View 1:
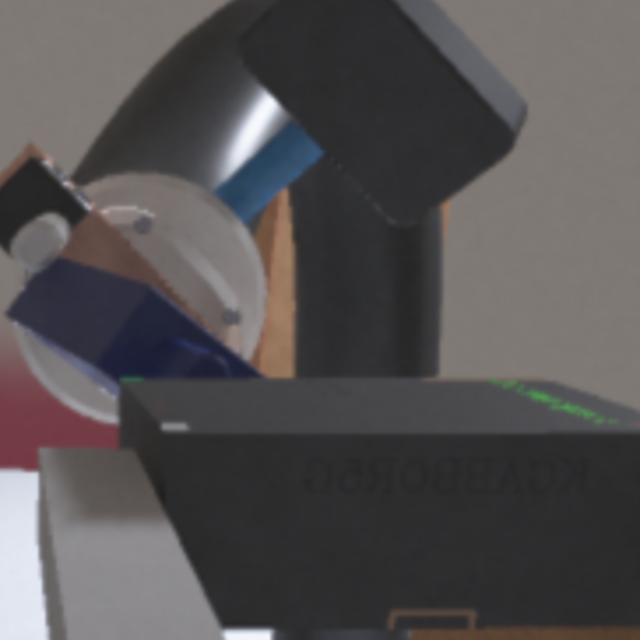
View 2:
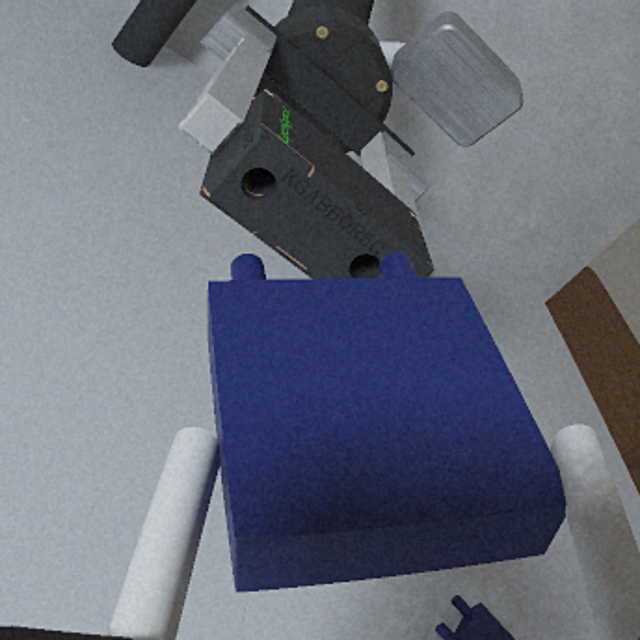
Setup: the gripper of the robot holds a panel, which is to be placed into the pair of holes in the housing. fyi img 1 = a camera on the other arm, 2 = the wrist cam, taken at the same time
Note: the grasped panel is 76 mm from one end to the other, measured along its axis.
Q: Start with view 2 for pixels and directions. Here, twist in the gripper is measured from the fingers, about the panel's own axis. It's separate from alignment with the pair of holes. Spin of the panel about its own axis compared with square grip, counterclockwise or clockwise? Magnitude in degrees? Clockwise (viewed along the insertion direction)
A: Clockwise, 9.5°
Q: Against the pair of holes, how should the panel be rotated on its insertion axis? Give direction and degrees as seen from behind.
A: Clockwise 36.6°
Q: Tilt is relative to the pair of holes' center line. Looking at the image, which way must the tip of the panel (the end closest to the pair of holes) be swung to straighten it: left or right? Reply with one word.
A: right
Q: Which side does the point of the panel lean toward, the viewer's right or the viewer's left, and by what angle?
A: The viewer's left, 7.2°
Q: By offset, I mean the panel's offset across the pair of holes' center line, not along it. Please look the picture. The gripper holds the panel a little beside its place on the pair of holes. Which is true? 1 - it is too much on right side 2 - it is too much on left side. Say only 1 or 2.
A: 1
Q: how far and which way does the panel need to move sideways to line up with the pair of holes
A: 1.3 mm left
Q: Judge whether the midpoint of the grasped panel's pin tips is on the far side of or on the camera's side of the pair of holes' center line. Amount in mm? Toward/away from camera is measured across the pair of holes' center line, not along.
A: Far side, 3.6 mm
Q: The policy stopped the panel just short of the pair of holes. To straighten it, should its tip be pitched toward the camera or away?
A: Its tip should be pitched away from the camera.
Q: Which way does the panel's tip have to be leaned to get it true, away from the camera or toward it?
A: Away
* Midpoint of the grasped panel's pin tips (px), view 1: (291, 445)
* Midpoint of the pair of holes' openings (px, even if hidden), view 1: (343, 453)
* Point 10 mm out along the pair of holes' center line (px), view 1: (320, 437)
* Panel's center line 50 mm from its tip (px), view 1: (169, 382)
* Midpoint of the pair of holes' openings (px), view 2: (313, 227)
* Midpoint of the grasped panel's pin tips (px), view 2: (322, 264)
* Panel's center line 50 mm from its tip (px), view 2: (371, 428)
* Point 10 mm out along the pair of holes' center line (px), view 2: (315, 247)
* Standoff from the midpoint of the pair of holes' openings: 11.7 mm
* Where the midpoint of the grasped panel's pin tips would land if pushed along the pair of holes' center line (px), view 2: (320, 240)
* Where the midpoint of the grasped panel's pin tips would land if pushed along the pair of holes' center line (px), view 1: (316, 464)
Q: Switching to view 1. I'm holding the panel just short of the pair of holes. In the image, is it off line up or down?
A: down
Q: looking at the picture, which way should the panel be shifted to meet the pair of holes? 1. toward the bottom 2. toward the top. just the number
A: 2
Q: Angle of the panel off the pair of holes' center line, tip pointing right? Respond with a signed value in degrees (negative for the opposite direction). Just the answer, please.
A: 9.6
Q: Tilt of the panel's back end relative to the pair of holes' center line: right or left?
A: Left
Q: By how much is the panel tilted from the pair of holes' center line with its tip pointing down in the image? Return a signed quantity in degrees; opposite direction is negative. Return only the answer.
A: 0.8
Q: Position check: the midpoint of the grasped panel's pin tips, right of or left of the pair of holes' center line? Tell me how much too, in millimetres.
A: Left, 3.5 mm
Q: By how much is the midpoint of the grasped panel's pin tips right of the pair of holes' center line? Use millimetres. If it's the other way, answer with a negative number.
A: -3.5
